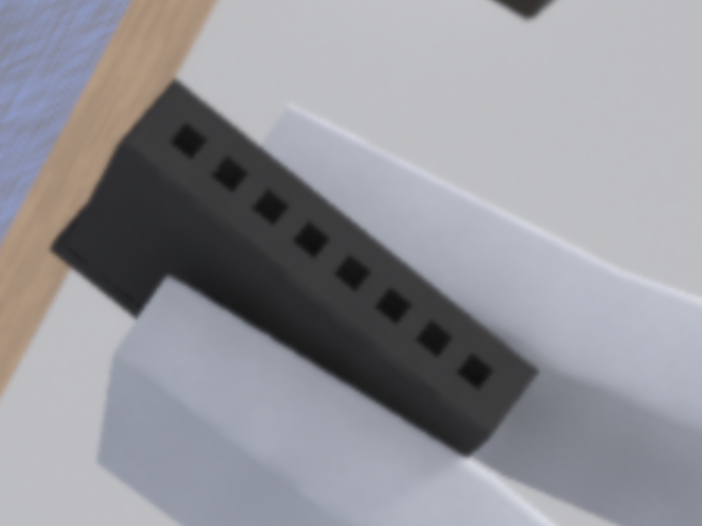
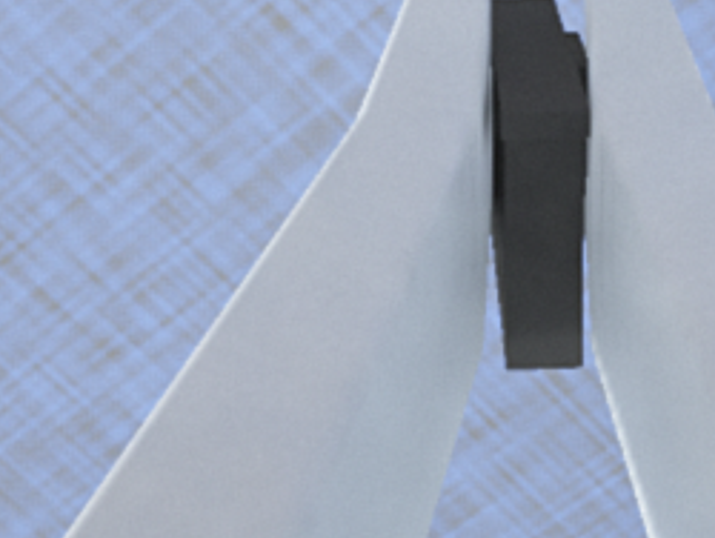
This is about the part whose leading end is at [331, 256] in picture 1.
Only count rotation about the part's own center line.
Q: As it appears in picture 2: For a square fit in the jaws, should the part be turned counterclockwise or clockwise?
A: clockwise
